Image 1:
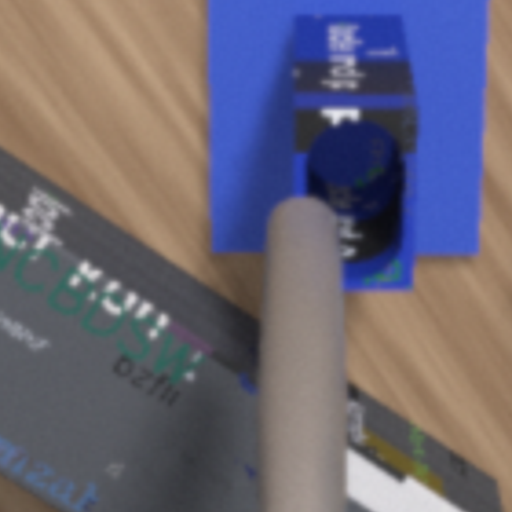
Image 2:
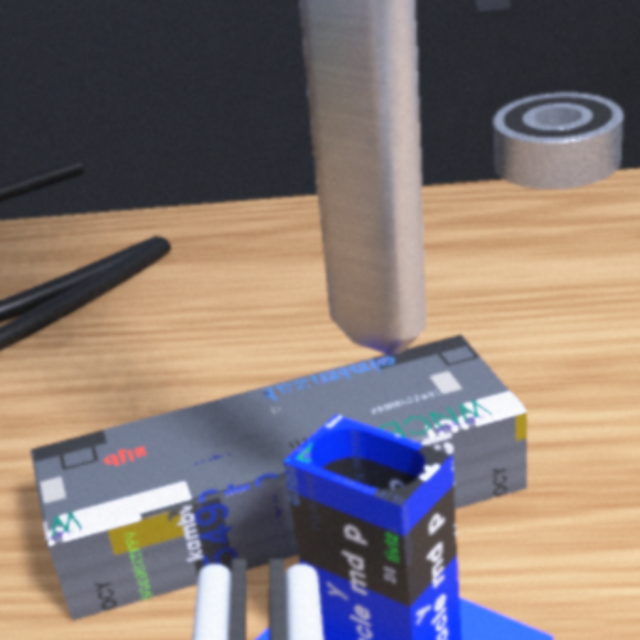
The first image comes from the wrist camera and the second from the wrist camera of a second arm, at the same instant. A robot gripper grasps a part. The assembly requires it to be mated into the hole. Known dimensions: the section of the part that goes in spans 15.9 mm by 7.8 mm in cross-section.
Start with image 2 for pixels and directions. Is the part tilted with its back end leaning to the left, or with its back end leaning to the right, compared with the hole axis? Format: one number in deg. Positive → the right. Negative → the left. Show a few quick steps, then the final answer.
Leading end at [378, 341]
30 mm back along its center line: [366, 155]
If it were straight, that would be at [361, 154]
The difference has a component of 4.6 px to the right
At about 7.4 px/mm, that's 4.6 / 7.4 = 0.6 mm
Its back end leans asin(0.6 / 30) = 1° that way, so its leading end points to the left
Final answer: 1
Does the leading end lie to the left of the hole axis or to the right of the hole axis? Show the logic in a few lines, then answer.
Leading end at [378, 341], hole at [366, 457]
Gap along the axis ≈ 18.1 mm
Pushed straight in, it lands at [387, 437]
Its miss has a component of 22.6 px to the right
Scale that way ≈ 6.32 px/mm
Offset = 22.6 / 6.32 = 3.6 mm
Final answer: right
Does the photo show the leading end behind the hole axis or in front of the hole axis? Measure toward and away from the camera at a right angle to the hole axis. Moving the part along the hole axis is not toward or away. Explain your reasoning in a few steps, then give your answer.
Image 2: leading end at [378, 341], hole at [366, 457]
Image 1: leading end at [303, 255], hole at [354, 201]
Let g be the gap along the axis, d the offset away from image 2's camera, and s the offset to the right in image 2
s ≈ 3.6 mm
In image 2 it looks 17.3 mm out along the axis: 0.79 g + 0.61 d - 0.01 s = 17.3
In image 1 it looks -6.0 mm across the axis (right is positive): -0.84 d - 0.55 s = -6.0
Solving: g = 18.2 mm, d = 4.8 mm
Final answer: behind
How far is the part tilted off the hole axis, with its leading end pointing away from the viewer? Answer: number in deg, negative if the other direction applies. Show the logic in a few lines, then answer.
Leading end at [378, 341]
30 mm back along its center line: [366, 155]
If it were straight, that would be at [361, 154]
The difference has a component of 1.3 px toward the viewer
At about 2.93 px/mm, that's 1.3 / 2.93 = 0.4 mm
Its back end leans asin(0.4 / 30) = 1° that way, so its leading end points away from the viewer
Final answer: 1
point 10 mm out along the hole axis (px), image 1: [356, 229]
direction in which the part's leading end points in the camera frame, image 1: [-0.02, -0.38, 0.92]
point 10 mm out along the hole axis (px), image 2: [361, 405]
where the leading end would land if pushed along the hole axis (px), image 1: [303, 202]
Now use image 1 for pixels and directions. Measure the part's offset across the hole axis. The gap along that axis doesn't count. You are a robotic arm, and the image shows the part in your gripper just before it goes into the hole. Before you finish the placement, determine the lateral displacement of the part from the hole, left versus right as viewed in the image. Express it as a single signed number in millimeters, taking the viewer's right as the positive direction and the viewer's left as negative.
-6.0 mm
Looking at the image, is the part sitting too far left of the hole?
Yes
